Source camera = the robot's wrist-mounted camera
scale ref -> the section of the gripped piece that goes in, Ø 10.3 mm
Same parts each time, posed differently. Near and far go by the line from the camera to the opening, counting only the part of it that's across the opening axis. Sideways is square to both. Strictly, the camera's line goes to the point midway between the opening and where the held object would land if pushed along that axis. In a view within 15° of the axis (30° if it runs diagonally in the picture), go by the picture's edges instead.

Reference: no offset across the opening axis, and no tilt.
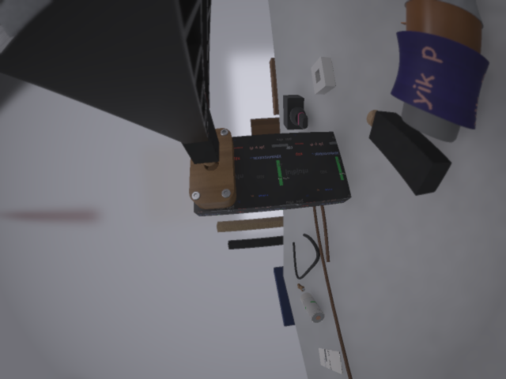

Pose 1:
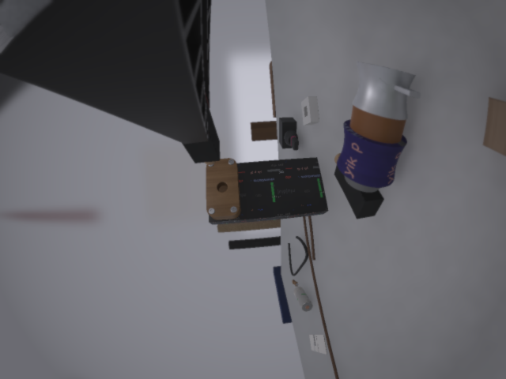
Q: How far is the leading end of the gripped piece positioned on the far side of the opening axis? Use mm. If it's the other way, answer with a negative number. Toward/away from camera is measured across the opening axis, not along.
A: -1.3

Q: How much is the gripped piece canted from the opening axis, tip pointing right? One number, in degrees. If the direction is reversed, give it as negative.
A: 1

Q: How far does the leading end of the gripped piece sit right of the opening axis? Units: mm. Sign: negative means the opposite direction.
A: 0.7

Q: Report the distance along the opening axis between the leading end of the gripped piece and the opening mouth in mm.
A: Unclear at this size: roughly 56 to 77 mm. A closer look would settle it.

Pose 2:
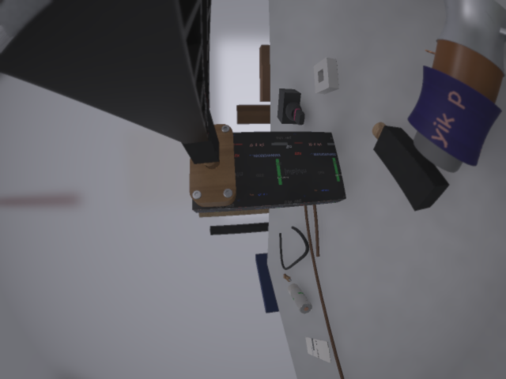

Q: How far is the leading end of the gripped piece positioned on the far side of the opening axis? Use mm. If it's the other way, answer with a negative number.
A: 0.9

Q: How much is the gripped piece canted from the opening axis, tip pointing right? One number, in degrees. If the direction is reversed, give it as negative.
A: 4

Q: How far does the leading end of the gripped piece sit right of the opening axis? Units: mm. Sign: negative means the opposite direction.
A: -1.5

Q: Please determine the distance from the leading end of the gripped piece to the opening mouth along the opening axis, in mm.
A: 2.1
